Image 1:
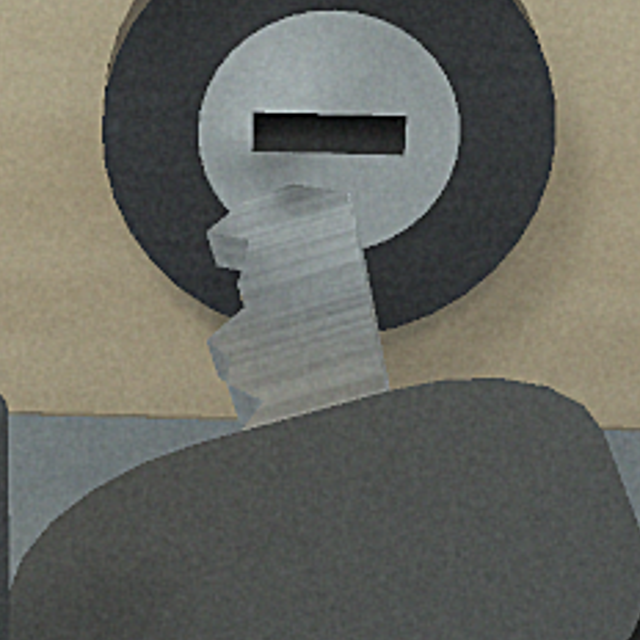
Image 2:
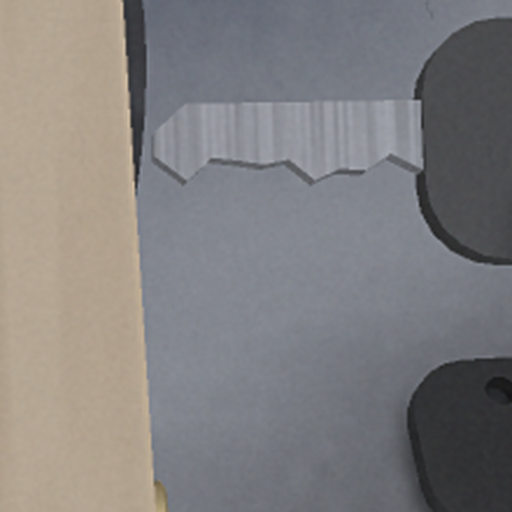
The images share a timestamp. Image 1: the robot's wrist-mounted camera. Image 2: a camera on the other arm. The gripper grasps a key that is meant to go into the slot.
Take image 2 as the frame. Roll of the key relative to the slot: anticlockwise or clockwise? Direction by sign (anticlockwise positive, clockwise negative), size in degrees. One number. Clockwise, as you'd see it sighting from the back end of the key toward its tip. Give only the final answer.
+18.3
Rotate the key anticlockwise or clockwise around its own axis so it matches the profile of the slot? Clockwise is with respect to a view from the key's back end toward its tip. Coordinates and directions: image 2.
clockwise
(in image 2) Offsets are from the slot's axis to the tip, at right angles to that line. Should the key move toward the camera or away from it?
toward
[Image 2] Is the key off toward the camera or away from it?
away
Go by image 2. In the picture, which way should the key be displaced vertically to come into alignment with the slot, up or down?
Up
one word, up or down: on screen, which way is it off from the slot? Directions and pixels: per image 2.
down
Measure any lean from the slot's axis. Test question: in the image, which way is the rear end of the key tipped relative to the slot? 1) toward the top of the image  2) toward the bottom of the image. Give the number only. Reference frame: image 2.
1
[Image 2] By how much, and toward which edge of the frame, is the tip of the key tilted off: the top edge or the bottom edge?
1.6° toward the bottom edge
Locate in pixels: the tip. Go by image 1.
(276, 206)
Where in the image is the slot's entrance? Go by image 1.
(328, 133)
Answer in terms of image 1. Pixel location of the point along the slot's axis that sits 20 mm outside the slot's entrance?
(351, 307)
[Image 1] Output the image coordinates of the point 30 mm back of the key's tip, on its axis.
(309, 506)
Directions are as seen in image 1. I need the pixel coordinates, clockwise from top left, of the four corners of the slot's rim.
(253, 111), (406, 115), (404, 155), (251, 151)
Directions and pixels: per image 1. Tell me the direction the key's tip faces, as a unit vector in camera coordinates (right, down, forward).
[0.00, -0.27, 0.96]
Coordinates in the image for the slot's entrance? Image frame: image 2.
(124, 104)
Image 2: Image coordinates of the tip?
(152, 147)
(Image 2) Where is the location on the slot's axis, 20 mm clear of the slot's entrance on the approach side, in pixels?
(335, 107)
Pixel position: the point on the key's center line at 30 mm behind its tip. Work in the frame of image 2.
(468, 142)
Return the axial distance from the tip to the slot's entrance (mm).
3.0 mm
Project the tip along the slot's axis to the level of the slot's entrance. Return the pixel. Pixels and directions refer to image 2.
(121, 146)
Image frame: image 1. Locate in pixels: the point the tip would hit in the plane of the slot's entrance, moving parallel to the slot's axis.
(274, 183)
